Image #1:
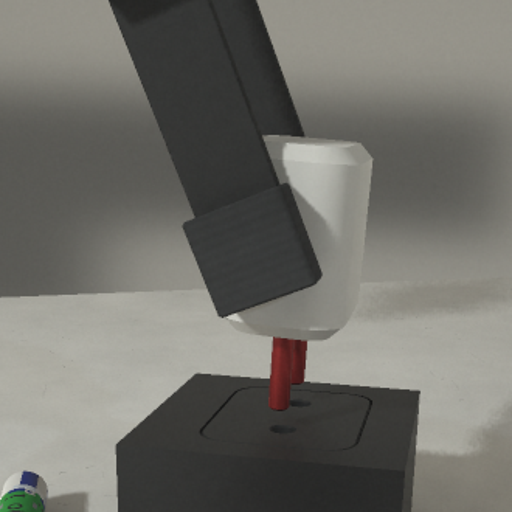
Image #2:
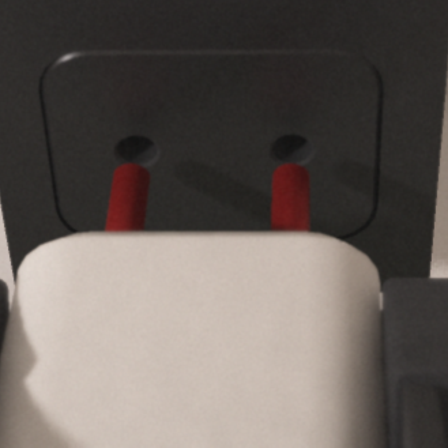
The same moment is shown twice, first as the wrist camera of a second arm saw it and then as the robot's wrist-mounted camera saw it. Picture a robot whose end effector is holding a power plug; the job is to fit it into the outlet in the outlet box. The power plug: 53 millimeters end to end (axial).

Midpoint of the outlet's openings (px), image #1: [291, 415]
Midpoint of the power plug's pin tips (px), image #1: [286, 394]
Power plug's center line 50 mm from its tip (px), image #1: [304, 155]
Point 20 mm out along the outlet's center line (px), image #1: [293, 325]
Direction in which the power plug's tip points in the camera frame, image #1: [-0.08, 0.94, 0.34]
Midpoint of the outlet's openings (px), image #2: [214, 151]
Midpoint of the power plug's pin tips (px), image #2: [211, 172]
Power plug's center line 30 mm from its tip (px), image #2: [194, 395]
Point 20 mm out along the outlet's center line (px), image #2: [207, 280]
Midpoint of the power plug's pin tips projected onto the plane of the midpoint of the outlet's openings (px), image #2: [213, 145]
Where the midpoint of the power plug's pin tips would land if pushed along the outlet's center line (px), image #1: [286, 415]
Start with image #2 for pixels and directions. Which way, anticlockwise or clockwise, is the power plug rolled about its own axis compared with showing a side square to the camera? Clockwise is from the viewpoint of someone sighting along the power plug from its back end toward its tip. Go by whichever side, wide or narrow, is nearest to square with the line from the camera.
Anticlockwise
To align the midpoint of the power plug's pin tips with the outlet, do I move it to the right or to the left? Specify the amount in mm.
Right, 0.2 mm
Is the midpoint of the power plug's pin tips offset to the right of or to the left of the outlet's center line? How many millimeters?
Left, 0.2 mm
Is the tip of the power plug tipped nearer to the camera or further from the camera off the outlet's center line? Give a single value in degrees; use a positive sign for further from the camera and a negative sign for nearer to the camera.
-3
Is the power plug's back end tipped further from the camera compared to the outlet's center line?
Yes
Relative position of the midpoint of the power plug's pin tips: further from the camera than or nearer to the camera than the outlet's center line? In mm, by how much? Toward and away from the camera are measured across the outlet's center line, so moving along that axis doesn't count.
Nearer, 1.1 mm
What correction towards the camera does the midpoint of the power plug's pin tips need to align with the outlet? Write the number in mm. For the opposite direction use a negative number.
-1.1
